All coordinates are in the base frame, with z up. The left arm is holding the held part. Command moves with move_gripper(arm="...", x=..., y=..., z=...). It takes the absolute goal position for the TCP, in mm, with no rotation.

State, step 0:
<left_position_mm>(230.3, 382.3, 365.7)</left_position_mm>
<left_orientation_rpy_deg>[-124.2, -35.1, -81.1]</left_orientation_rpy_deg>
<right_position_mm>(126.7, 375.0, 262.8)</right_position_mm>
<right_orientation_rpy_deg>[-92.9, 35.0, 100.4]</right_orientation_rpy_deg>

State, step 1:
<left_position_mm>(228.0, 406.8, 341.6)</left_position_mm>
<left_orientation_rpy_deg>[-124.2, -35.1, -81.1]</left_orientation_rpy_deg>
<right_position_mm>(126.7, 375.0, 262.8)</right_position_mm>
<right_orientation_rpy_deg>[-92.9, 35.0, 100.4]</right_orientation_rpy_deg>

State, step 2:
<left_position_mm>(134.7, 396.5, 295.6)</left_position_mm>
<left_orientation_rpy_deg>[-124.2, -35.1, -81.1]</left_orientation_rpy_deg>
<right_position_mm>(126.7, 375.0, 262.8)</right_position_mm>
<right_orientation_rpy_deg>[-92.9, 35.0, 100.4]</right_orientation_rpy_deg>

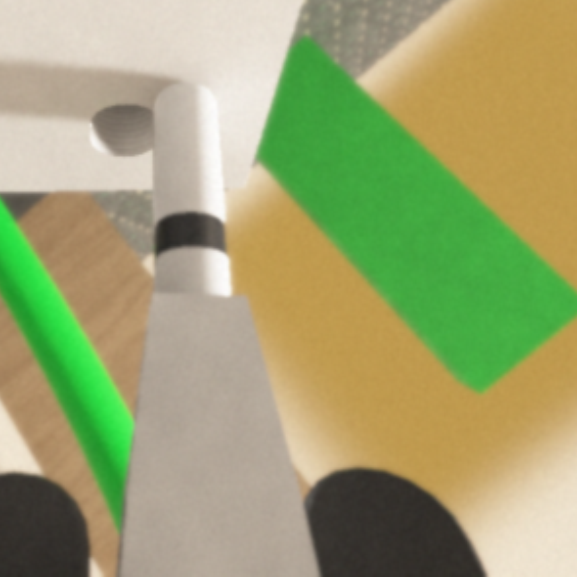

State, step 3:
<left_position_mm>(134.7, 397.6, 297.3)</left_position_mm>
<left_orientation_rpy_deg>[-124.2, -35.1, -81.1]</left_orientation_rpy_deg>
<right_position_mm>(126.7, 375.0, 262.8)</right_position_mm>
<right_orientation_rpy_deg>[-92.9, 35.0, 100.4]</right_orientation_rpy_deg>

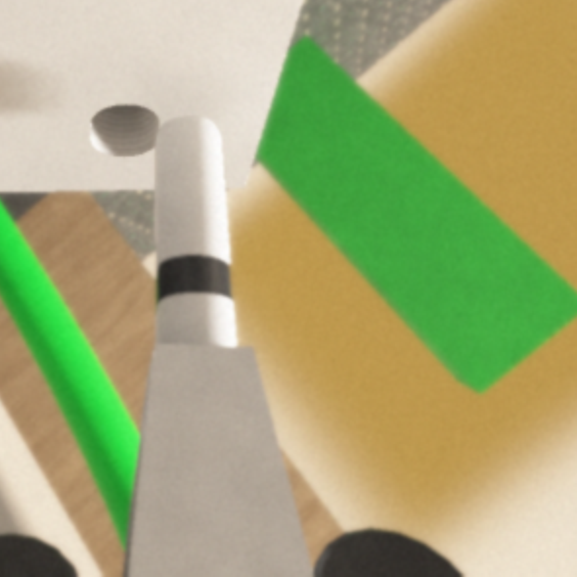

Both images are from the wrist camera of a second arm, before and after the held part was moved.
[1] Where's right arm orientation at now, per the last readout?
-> [-92.9, 35.0, 100.4]
